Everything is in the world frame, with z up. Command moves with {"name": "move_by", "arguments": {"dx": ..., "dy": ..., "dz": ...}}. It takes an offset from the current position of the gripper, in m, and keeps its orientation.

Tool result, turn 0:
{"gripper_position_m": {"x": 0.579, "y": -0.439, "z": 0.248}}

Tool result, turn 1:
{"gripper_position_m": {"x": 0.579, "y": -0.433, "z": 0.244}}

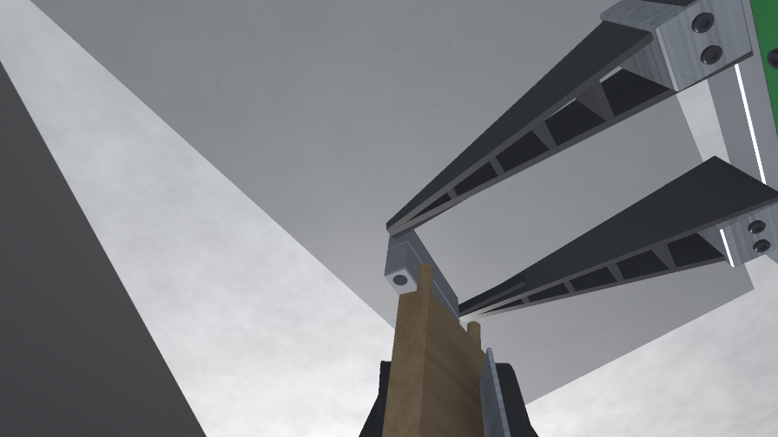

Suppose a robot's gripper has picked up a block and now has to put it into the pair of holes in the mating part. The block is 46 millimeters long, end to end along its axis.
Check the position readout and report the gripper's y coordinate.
-0.433 m

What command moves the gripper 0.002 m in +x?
{"name": "move_by", "arguments": {"dx": 0.002, "dy": 0.000, "dz": 0.000}}

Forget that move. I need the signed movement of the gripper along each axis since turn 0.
{"x": 0.000, "y": 0.006, "z": -0.004}
